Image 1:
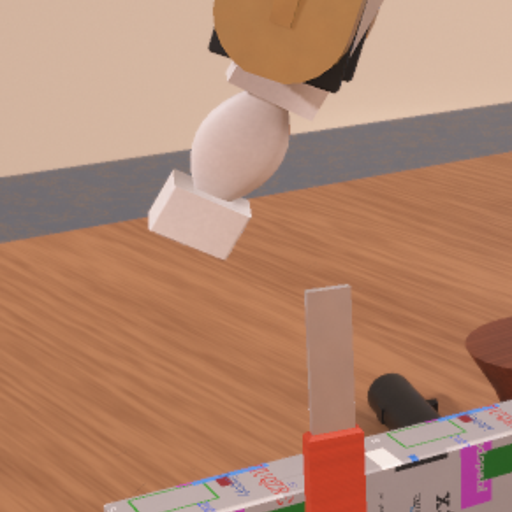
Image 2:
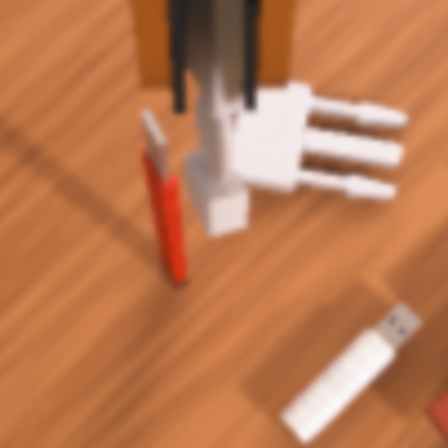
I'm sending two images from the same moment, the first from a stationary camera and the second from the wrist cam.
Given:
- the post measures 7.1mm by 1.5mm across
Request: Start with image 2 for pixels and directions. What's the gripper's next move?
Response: Swing the held piece's top 31° toward the viewer, pivoting on its bottom. Roll it 8° anticlockwise, as seen from its top. Move the held piece 9.6 mm to the left and 19.0 mm away from the viewer. Then guide it straight on.
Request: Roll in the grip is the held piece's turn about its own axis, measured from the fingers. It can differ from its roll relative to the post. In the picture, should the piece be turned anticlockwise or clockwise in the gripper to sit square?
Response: clockwise
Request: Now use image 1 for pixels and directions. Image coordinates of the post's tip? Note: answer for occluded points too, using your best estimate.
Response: x=327, y=288
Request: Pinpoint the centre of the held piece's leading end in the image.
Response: x=186, y=237
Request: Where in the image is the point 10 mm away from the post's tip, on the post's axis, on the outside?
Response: x=325, y=228
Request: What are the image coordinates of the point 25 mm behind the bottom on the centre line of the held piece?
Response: x=267, y=99
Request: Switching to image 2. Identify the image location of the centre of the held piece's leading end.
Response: x=215, y=208
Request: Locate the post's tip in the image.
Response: x=153, y=127
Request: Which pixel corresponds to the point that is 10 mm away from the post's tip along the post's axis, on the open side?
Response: x=150, y=108
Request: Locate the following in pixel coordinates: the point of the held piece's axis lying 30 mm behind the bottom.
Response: x=214, y=64
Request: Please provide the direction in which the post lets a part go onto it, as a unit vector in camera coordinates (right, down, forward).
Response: [-0.05, 0.30, 0.95]
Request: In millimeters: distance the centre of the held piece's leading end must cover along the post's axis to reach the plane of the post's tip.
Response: 11.3 mm
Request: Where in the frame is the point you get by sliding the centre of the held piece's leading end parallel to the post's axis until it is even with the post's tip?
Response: x=215, y=225
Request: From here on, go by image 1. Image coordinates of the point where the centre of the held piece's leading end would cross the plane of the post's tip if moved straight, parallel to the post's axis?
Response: x=191, y=309
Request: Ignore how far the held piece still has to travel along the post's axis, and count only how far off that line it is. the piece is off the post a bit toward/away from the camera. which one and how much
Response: toward, 5.8 mm
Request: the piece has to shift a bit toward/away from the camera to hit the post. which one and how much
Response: away, 5.8 mm
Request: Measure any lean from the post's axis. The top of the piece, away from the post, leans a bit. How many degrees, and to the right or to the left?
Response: 30° to the right
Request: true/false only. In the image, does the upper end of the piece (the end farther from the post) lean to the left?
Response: false
